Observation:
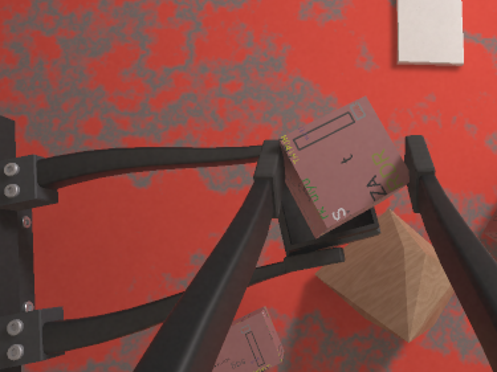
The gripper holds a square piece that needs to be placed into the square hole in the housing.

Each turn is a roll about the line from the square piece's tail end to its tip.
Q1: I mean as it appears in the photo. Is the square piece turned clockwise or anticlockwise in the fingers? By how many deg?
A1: 27° anticlockwise

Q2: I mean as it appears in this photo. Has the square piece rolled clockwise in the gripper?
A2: no

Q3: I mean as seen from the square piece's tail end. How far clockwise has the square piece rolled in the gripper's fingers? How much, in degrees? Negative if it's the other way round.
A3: -27
